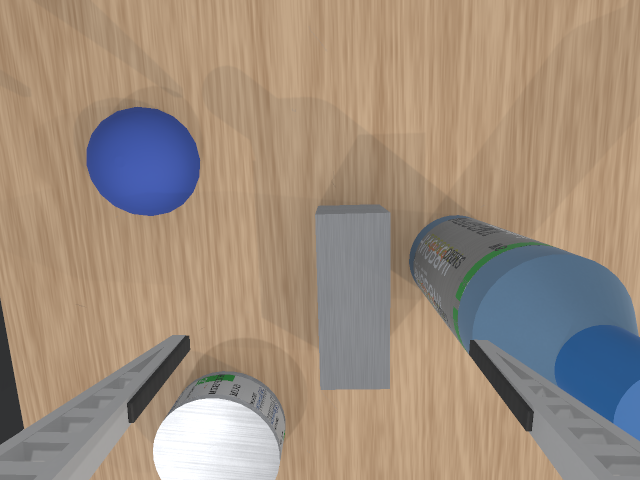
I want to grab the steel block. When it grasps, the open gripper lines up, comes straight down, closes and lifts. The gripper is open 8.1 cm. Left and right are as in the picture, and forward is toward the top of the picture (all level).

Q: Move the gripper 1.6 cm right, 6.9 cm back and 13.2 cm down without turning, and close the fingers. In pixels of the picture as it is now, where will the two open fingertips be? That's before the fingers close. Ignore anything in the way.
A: (291, 355) and (416, 357)

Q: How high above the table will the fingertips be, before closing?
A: 2.8 cm

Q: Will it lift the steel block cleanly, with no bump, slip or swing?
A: No
